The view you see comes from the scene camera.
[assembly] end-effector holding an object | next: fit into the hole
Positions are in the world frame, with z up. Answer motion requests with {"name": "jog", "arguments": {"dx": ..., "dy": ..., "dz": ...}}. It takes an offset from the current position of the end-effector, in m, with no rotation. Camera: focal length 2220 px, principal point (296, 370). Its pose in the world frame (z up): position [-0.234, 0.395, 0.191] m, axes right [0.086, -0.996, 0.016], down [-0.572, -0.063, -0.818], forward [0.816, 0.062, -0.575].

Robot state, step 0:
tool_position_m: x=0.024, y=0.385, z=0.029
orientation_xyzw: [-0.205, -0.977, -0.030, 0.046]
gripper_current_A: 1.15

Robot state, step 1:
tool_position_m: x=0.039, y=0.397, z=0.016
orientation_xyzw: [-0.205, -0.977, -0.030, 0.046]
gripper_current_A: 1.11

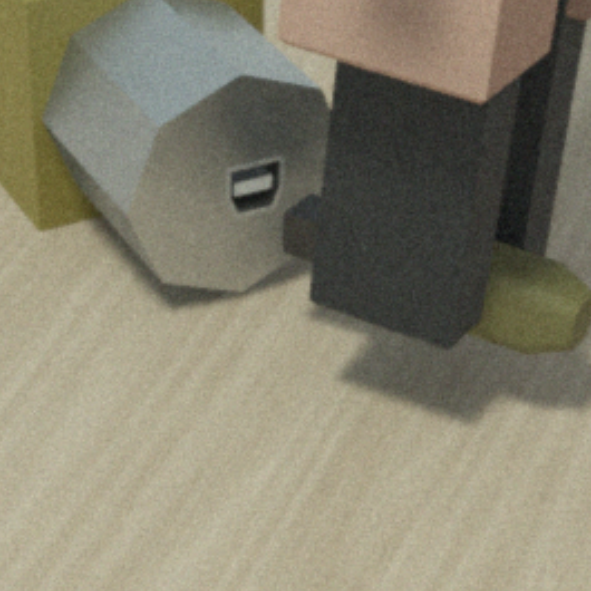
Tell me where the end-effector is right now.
x=0.039, y=0.397, z=0.016
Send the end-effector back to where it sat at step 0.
{"name": "jog", "arguments": {"dx": -0.015, "dy": -0.012, "dz": 0.013}}
